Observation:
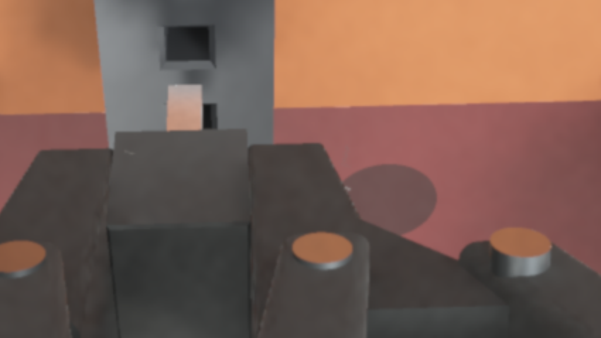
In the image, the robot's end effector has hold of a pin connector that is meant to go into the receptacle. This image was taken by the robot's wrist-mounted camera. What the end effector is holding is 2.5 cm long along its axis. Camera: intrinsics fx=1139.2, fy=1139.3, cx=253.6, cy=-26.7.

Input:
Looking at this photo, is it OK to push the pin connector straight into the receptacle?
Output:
Yes. It's lined up and straight, so slide it straight in.
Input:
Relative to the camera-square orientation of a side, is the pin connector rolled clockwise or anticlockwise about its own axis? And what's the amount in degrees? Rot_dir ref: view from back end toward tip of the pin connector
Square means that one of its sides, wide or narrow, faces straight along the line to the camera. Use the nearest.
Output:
Anticlockwise, 2.9°
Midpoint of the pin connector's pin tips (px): (187, 137)
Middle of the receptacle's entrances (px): (188, 86)
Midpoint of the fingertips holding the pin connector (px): (184, 251)
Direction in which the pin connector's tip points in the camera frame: [-0.03, -0.56, 0.83]
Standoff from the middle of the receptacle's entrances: 8.7 mm
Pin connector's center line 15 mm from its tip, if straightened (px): (185, 237)
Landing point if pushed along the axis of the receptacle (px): (188, 87)
